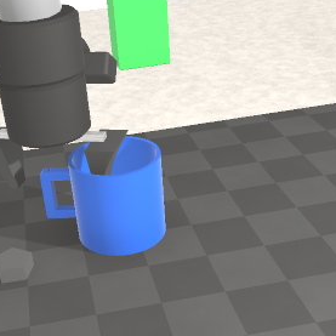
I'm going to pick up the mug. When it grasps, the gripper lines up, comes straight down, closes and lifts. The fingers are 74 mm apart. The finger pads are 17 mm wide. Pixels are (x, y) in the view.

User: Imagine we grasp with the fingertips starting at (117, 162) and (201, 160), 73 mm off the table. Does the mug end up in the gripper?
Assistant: Yes
